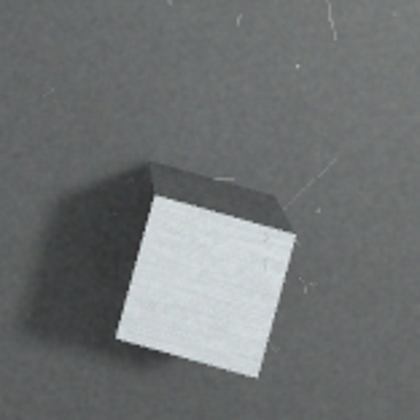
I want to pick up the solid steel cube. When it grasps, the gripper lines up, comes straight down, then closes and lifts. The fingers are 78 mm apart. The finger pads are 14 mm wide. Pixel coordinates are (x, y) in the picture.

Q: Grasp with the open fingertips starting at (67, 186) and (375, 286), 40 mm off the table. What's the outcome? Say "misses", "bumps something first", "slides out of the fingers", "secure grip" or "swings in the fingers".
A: misses
